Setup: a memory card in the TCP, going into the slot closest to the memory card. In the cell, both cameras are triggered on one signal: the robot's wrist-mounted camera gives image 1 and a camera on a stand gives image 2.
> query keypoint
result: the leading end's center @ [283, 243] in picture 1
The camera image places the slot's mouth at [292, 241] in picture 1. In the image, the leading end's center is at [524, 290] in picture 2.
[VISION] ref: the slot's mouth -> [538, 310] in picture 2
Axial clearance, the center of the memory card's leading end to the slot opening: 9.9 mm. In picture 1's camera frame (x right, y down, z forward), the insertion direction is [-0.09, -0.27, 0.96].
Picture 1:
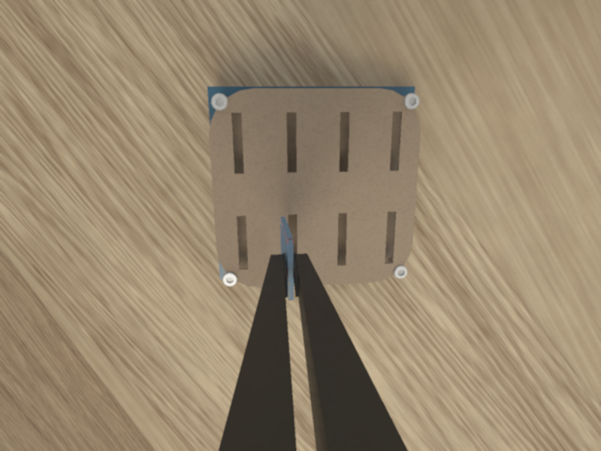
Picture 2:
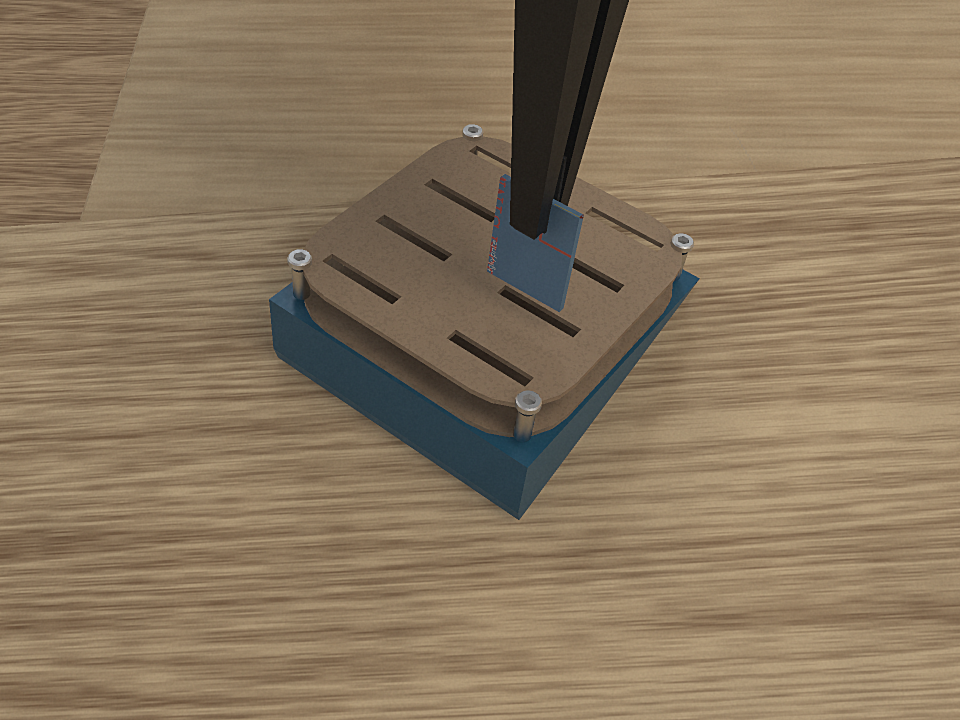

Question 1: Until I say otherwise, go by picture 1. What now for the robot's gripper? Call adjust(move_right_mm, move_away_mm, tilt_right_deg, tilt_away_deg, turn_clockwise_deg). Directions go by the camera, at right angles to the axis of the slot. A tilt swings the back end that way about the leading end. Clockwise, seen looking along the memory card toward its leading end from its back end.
adjust(4.5, 3.5, -3, 1, 0)
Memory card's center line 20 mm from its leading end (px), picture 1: [287, 259]
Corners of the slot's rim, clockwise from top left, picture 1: [288, 214], [297, 214], [297, 267], [288, 267]
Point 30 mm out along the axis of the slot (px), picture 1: [298, 266]
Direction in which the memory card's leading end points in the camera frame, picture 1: [-0.14, -0.25, 0.96]
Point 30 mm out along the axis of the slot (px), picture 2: [553, 230]
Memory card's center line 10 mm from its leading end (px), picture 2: [529, 262]
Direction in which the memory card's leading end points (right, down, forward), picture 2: [-0.10, 0.70, 0.71]
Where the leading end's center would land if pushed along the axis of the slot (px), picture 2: [520, 315]
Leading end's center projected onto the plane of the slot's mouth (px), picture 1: [282, 236]
